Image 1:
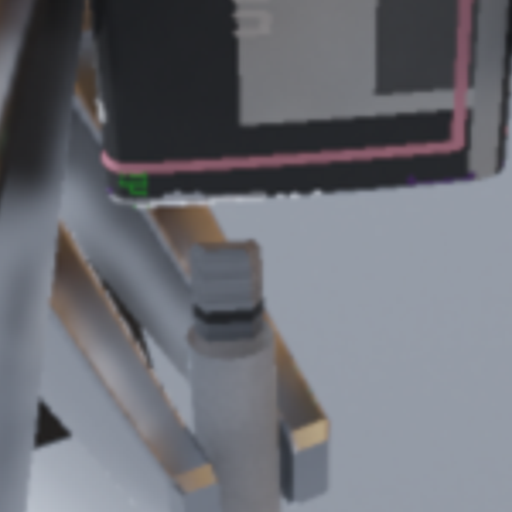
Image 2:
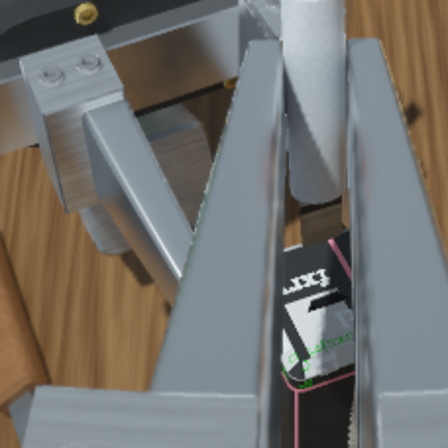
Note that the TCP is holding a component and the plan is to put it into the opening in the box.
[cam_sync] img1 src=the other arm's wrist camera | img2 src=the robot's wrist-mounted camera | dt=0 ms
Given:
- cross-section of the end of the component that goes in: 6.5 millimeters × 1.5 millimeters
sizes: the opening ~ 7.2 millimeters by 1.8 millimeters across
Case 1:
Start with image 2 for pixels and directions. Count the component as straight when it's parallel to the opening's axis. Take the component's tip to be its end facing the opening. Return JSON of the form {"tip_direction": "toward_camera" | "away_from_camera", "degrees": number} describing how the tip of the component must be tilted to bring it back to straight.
{"tip_direction": "away_from_camera", "degrees": 5}
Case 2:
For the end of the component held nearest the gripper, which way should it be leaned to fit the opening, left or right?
right
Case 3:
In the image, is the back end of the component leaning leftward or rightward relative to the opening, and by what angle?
Leftward, 2°
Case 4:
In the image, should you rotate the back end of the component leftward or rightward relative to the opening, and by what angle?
Rightward, 2°
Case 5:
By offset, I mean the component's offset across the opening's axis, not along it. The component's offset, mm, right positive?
-1.3 mm
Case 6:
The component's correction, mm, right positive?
1.3 mm
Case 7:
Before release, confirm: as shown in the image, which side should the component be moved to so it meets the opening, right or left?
Right
